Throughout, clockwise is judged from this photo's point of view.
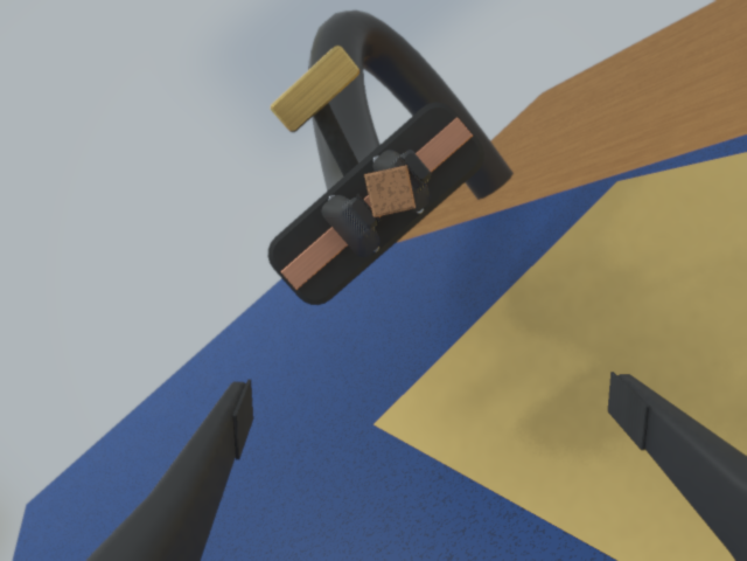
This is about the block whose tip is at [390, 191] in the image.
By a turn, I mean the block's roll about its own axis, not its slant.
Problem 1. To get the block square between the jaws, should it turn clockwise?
No
